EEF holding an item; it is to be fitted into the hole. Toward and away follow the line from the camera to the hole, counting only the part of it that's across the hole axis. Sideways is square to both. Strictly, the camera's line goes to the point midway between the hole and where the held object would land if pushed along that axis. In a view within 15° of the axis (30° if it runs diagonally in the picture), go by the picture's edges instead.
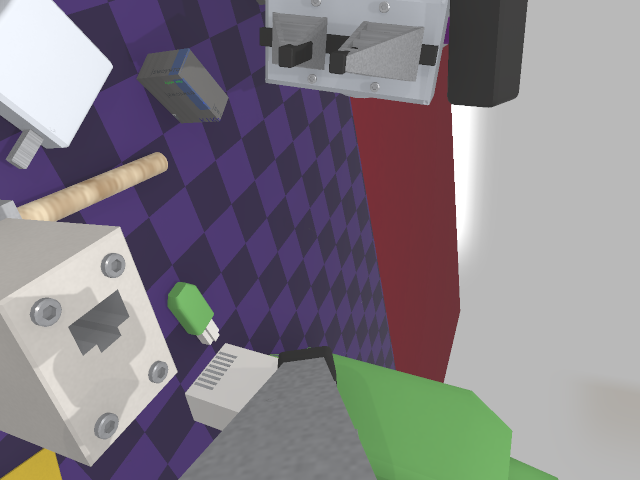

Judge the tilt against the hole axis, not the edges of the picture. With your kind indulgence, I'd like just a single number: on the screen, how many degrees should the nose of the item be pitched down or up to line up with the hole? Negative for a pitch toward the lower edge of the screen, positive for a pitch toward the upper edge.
-4°
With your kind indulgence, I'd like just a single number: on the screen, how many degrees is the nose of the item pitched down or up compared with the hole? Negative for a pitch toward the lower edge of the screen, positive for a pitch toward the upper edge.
+4°
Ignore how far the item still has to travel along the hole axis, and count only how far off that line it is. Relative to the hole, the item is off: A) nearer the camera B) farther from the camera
B
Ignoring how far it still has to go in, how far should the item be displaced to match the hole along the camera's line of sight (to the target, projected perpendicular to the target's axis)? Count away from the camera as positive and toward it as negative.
-4.0 mm
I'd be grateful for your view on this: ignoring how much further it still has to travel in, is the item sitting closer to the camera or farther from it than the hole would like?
farther
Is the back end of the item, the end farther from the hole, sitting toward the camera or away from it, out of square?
Away from it
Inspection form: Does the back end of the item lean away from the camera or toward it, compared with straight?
The back end leans 5° away from the camera.
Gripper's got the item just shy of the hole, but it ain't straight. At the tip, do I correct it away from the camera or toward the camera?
Away
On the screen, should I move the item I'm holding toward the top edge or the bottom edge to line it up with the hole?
top
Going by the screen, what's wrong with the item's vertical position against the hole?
It's low
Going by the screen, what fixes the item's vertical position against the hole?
Bring it higher
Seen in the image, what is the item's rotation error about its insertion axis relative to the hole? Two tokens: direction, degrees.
anticlockwise 2
